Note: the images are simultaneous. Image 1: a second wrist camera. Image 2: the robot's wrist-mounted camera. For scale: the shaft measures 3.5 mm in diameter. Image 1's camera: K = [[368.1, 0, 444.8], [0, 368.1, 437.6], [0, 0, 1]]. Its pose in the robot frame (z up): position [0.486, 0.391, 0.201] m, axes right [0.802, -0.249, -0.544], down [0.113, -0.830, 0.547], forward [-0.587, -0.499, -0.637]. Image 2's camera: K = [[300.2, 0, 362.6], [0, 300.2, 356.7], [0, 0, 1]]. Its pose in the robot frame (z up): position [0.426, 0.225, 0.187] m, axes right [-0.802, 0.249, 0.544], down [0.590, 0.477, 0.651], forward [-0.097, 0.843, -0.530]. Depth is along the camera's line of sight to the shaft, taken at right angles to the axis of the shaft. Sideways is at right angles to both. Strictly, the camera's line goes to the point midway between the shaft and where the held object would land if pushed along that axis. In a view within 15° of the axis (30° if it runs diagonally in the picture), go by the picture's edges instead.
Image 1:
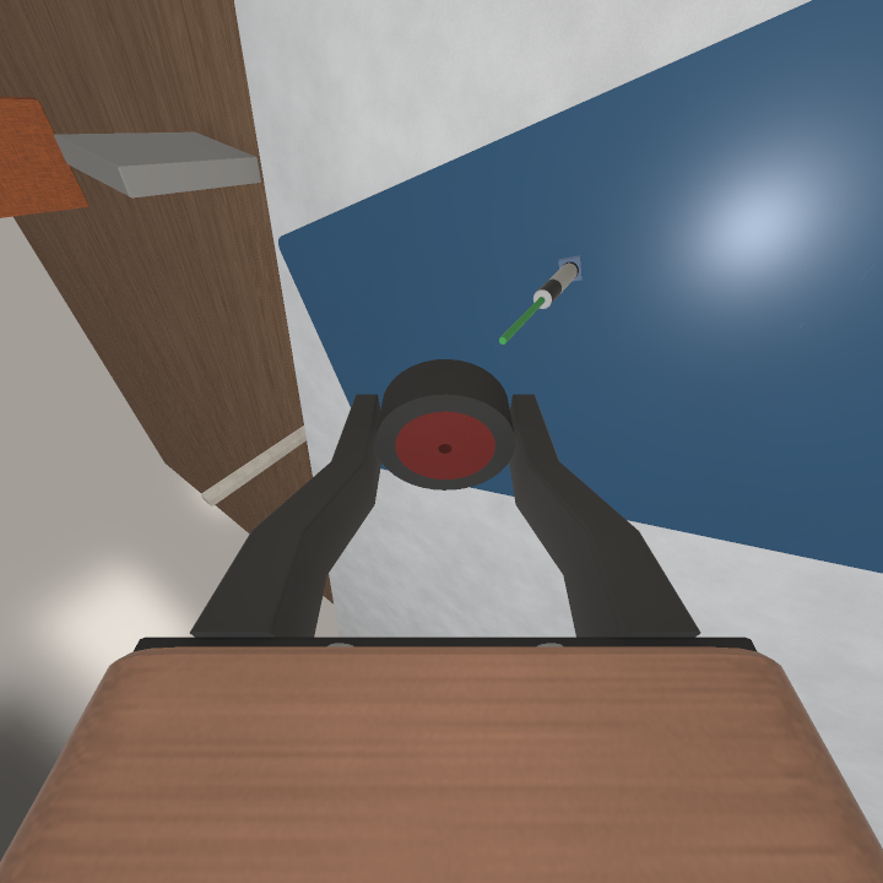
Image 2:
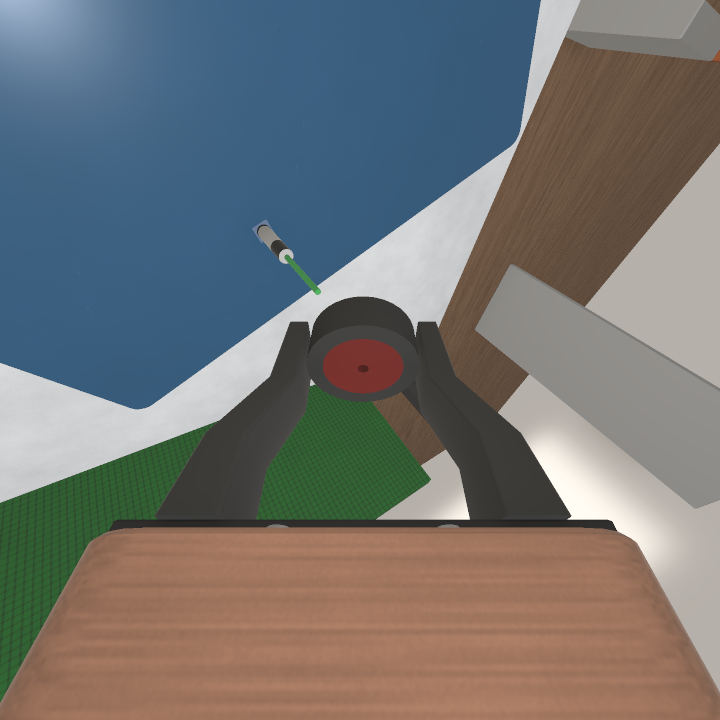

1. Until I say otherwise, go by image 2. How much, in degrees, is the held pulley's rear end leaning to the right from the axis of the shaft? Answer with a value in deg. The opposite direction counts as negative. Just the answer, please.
-27

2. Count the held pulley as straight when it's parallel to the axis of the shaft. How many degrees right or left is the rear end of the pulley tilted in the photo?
27° left.

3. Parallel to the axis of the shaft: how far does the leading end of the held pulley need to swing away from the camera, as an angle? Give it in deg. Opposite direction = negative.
-17

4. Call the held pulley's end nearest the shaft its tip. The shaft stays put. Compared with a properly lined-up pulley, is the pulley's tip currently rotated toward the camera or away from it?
The tip is rotated 17° away from the camera.

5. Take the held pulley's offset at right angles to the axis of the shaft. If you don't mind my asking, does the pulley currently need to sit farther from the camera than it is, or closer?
farther

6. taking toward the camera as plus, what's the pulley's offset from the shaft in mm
+4 mm
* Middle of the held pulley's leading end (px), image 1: x=445, y=411
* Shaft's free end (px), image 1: x=502, y=341
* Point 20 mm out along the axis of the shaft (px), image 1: x=480, y=363
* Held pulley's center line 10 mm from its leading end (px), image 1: x=445, y=430
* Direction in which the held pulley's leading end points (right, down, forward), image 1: [0.00, -0.72, 0.70]
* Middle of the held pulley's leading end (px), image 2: x=363, y=338
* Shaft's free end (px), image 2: x=318, y=292
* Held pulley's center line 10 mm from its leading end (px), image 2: x=363, y=354
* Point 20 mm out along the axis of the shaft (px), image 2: x=335, y=311
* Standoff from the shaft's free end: 0.048 m
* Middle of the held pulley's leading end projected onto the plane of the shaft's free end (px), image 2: x=316, y=286
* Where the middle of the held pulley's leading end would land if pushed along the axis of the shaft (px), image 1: x=502, y=349

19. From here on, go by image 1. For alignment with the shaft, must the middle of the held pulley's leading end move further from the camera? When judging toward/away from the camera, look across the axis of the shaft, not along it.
No

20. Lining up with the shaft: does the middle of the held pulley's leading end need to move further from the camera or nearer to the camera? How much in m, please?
Nearer, 0.003 m

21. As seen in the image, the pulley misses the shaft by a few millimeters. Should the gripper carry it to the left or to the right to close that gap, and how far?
To the left, 3 mm

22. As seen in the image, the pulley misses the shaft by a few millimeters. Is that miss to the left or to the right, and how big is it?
To the right, 3 mm
